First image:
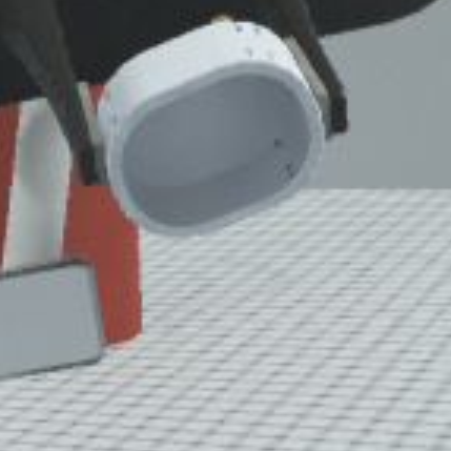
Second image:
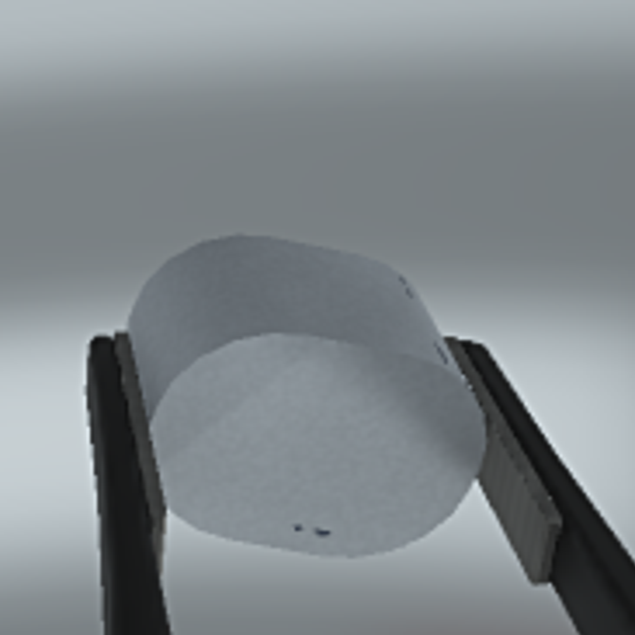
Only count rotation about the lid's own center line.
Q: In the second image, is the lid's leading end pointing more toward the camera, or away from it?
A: away
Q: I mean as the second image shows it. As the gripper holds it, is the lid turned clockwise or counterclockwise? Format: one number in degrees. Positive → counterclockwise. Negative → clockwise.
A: -12
